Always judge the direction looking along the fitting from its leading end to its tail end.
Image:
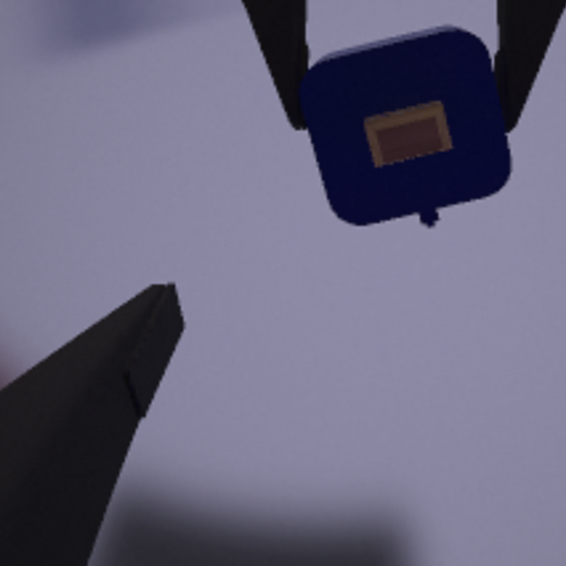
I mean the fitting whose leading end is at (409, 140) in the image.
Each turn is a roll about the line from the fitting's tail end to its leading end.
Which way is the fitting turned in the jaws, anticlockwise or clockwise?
Anticlockwise
